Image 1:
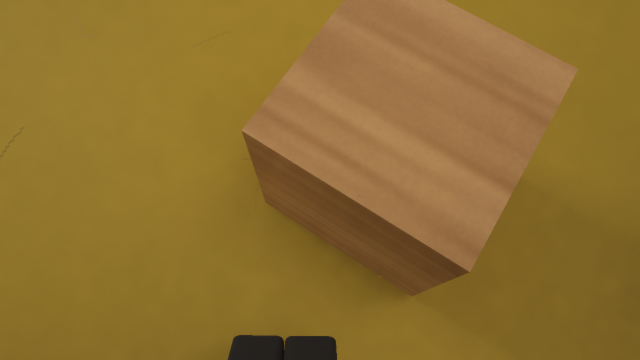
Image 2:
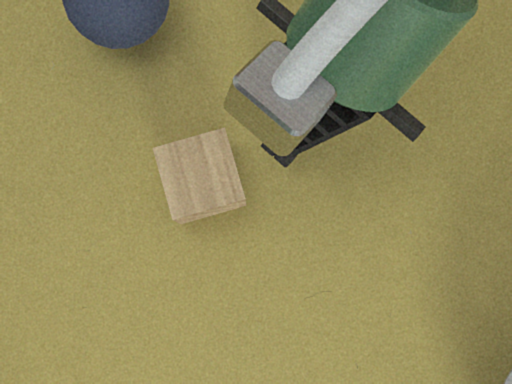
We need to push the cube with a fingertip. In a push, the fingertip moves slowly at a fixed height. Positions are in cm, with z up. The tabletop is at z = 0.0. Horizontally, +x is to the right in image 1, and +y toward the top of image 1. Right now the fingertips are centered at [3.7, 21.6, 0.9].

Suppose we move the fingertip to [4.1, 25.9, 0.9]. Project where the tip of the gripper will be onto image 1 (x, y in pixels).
[305, 152]

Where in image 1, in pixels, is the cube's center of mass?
[394, 147]

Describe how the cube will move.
It slides, and turns clockwise by about 30° (seen from above).
